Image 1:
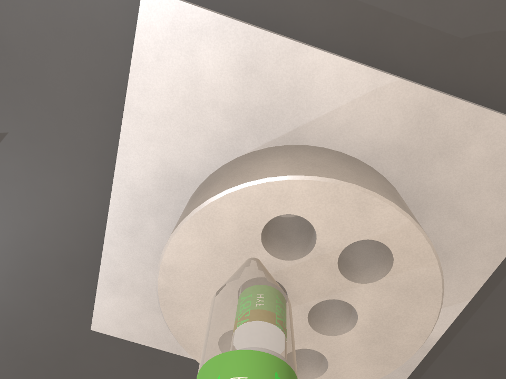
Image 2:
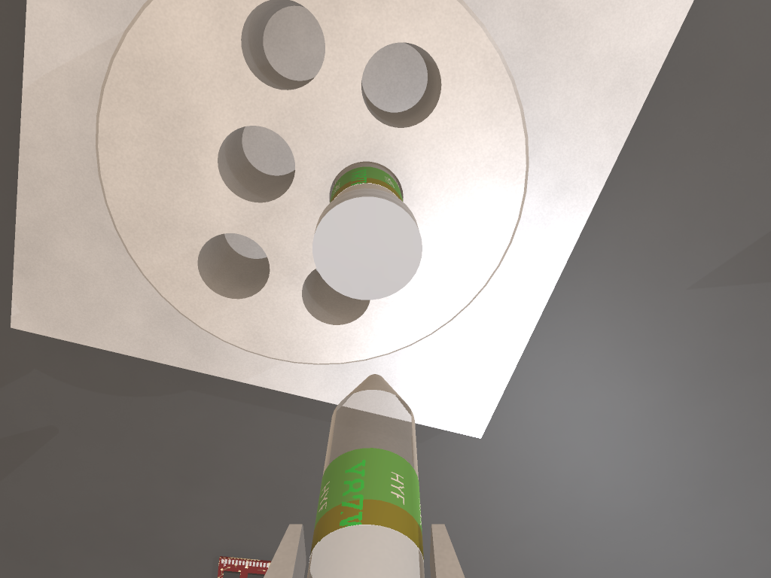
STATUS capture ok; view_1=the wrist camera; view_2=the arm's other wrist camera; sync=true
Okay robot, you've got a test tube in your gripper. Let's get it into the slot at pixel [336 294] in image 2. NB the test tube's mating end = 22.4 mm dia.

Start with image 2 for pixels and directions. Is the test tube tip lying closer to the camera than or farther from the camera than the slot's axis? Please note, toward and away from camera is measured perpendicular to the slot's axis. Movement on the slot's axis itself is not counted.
Farther

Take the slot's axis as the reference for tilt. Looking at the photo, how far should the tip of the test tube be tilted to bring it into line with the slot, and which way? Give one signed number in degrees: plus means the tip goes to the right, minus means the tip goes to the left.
-2.6°

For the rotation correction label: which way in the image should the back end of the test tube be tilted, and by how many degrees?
Right, 2.6°

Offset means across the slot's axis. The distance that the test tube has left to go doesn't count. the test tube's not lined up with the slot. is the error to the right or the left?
to the right

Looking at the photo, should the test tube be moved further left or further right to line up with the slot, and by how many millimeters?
Further left, 13.2 mm

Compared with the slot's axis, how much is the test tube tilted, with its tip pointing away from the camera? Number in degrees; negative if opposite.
-0.1
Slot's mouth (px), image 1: (288, 238)
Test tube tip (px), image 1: (253, 264)
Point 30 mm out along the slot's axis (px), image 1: (289, 285)
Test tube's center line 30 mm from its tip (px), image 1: (249, 338)
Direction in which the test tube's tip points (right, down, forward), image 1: [0.03, -0.44, 0.90]
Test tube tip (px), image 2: (375, 381)
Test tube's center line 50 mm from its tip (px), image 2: (369, 511)
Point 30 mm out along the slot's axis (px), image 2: (332, 337)
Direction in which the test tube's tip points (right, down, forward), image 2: [0.00, -0.42, 0.91]
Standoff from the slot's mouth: 35.5 mm
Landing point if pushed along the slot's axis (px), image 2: (373, 326)
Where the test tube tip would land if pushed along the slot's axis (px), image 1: (259, 211)
